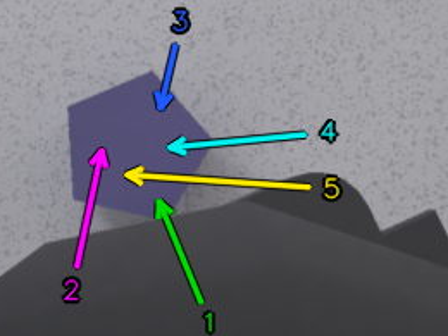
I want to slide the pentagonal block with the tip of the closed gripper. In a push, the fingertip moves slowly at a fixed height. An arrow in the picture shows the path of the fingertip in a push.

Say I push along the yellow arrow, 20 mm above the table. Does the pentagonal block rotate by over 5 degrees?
Yes.
